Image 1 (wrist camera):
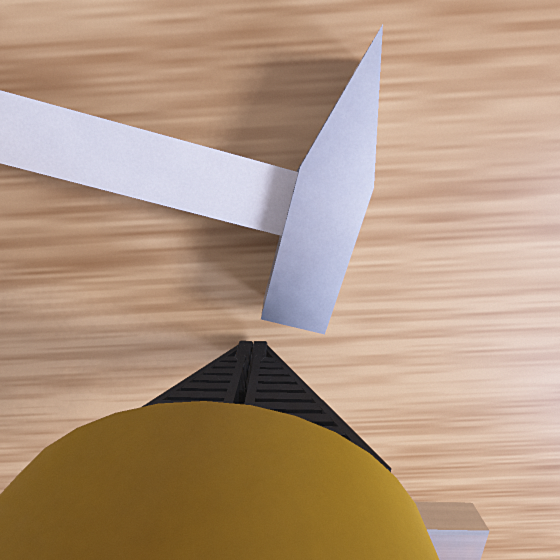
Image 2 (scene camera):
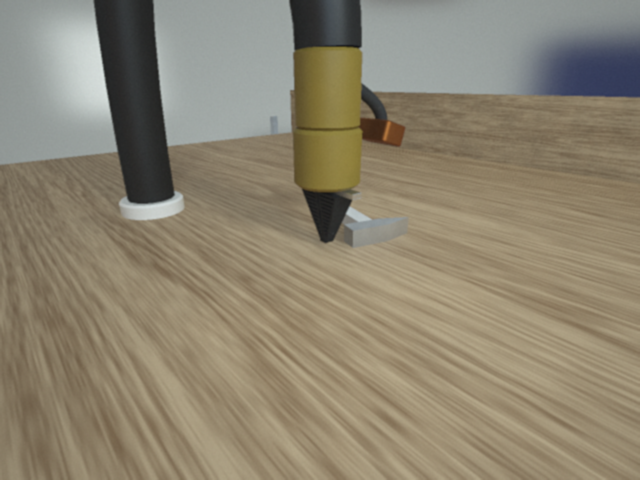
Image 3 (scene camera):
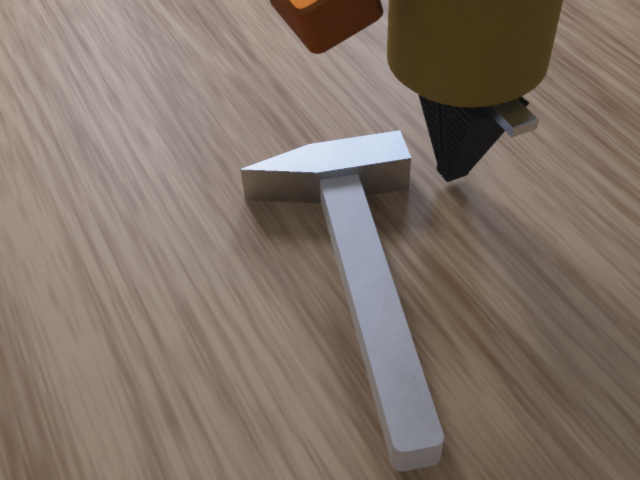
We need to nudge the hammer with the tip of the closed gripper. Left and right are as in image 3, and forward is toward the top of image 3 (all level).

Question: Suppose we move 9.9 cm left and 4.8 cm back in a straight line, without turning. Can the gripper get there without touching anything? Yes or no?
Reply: No
